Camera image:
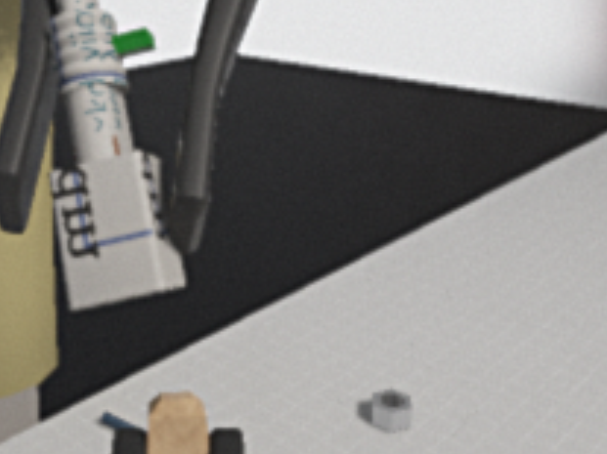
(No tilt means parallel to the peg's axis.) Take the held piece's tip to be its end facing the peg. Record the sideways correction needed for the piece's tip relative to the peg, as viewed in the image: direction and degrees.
Left, 10°
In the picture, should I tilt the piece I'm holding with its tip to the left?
Yes
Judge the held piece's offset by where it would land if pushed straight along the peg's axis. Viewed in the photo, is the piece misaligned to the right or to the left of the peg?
Left
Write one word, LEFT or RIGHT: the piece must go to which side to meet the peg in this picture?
RIGHT
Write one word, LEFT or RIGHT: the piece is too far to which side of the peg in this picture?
LEFT
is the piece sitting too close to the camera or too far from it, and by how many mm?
too close to the camera, 3 mm
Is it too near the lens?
Yes
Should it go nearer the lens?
No
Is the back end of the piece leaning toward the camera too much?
No
